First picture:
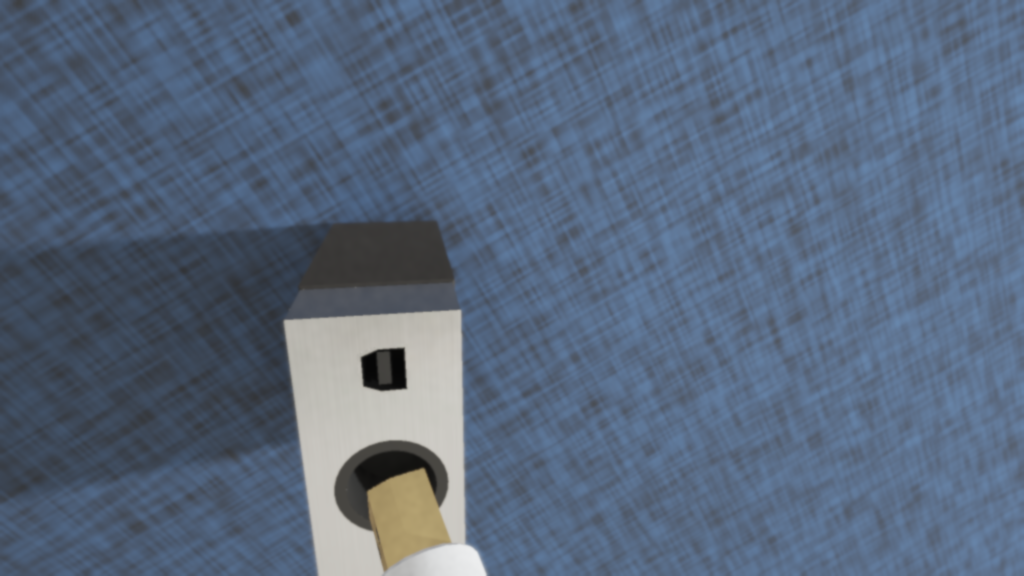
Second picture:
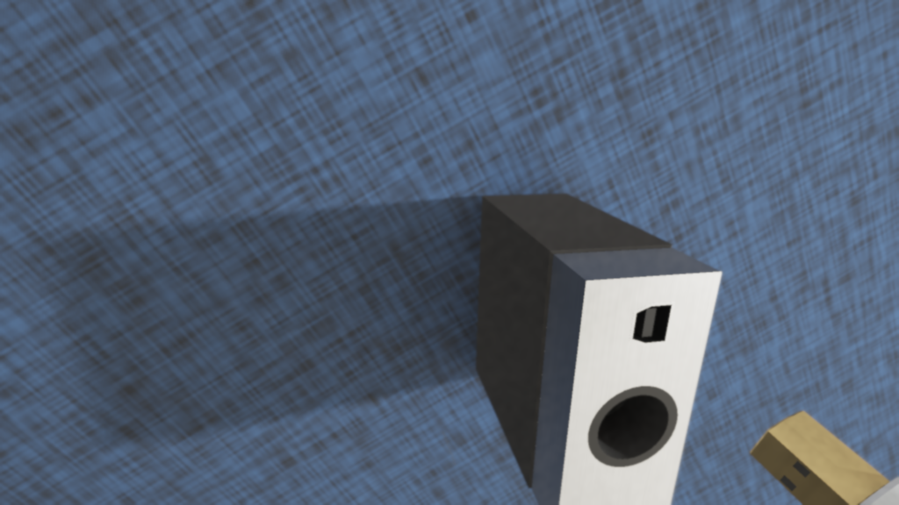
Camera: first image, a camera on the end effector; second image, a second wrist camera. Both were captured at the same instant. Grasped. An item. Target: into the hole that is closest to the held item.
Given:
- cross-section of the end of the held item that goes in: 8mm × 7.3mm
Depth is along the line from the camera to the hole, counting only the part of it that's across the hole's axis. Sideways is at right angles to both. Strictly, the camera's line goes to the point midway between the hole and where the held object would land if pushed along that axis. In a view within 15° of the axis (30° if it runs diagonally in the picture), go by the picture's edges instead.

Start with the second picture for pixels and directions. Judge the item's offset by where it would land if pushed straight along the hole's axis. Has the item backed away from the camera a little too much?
Yes
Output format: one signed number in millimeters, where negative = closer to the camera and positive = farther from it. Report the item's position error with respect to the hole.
4
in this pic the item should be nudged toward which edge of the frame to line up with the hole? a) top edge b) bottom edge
a
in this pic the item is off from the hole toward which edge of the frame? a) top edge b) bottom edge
b
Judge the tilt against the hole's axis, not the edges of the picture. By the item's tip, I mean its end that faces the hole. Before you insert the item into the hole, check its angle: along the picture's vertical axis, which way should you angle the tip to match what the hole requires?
Down
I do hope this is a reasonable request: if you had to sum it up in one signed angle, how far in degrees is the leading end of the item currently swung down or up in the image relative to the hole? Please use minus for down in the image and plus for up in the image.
+3.6°
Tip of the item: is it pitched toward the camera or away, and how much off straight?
Toward, 21.3°
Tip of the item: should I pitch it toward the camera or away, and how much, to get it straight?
Away, 21.3°
